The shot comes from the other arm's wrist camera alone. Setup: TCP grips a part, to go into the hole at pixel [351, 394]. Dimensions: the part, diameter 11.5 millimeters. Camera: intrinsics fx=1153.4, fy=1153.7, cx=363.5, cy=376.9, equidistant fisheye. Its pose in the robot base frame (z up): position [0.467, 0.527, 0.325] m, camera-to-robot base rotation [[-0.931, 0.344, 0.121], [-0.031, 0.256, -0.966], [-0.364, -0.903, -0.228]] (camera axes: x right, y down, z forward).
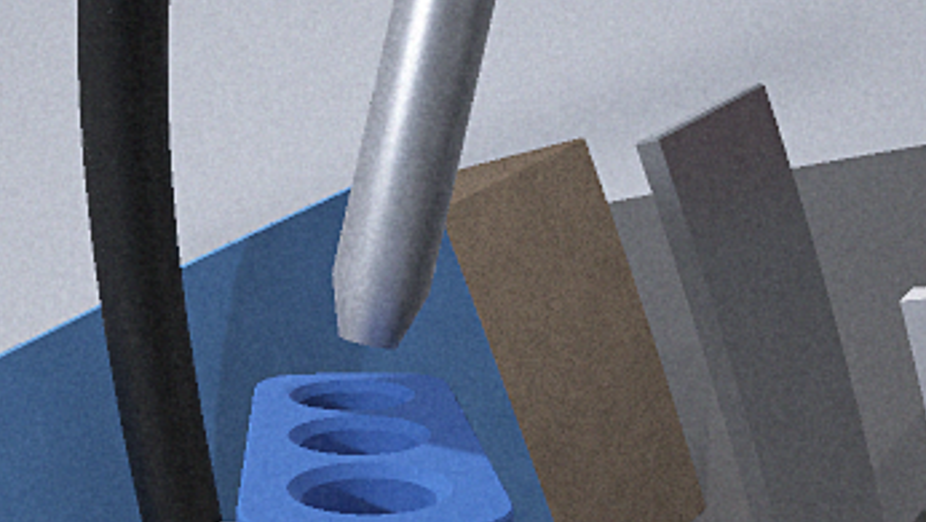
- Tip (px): (367, 341)
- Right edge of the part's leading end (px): (396, 347)
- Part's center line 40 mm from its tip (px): (443, 6)
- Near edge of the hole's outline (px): (351, 407)
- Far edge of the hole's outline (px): (352, 382)
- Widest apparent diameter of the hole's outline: 104 px
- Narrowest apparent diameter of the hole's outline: 26 px
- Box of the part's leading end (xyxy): [338, 333, 396, 349]
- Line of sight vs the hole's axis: 76 degrees
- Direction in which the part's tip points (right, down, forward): [-0.22, 0.96, 0.17]
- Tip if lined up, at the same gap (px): (351, 329)
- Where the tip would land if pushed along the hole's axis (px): (368, 409)

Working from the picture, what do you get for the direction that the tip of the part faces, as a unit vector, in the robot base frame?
[0.55, 0.09, -0.83]

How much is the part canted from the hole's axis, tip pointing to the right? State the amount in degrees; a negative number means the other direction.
-13

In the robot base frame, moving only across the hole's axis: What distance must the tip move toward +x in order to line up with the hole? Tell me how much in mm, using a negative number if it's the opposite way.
2

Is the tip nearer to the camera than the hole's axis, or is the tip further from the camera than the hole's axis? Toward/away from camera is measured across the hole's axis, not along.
Nearer

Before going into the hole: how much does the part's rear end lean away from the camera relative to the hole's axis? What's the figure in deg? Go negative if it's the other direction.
3

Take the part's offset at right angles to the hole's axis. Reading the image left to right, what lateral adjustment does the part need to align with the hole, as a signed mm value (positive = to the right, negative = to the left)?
-2 mm

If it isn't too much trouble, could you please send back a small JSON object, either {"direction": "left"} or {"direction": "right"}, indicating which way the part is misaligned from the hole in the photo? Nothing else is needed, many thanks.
{"direction": "right"}
